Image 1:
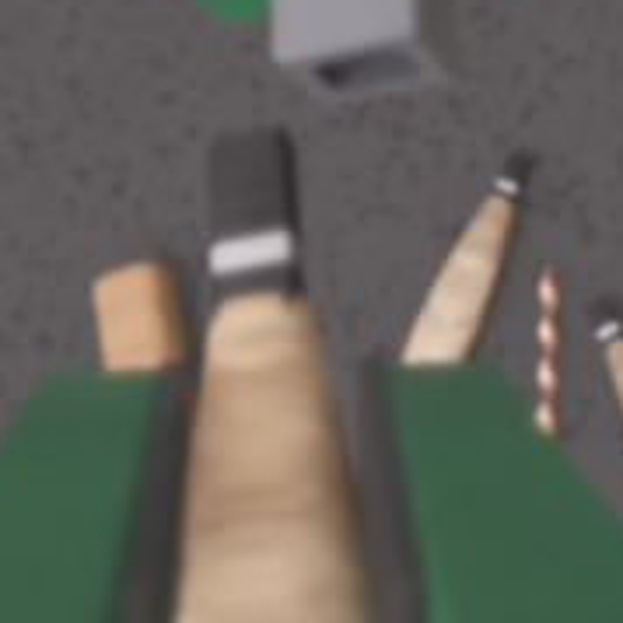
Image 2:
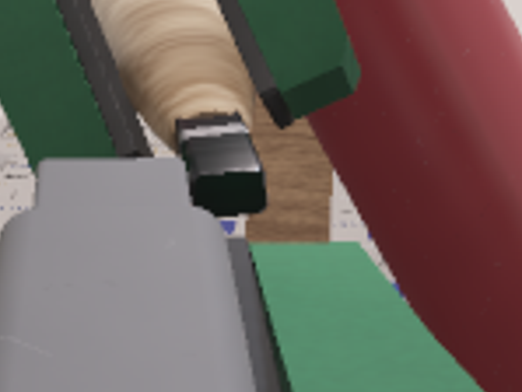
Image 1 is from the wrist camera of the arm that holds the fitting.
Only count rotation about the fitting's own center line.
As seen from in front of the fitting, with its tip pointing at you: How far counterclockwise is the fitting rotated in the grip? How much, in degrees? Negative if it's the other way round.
-20.4
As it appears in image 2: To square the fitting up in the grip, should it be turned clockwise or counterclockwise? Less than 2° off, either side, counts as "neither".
counterclockwise
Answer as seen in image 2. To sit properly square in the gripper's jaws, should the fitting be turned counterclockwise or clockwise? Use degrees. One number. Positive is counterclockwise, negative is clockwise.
20.4
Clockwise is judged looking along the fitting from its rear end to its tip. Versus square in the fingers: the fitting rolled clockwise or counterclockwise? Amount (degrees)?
20.4° counterclockwise
